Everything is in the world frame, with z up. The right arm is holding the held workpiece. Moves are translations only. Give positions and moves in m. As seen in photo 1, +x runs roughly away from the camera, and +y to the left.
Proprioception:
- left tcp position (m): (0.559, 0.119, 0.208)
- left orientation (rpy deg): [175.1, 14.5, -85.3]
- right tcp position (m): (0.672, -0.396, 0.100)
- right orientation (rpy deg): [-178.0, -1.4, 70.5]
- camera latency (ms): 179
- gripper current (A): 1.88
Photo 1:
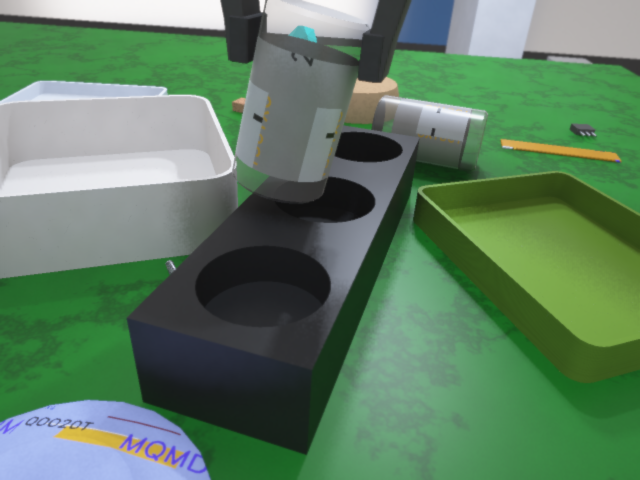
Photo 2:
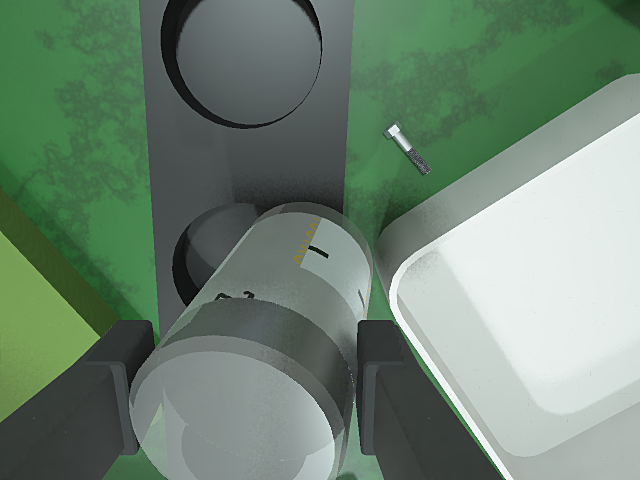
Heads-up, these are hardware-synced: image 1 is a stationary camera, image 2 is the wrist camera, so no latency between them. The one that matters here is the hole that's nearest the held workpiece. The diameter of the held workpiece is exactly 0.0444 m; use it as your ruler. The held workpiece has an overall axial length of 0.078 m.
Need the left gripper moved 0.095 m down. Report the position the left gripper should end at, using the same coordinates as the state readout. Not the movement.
(0.559, 0.119, 0.113)
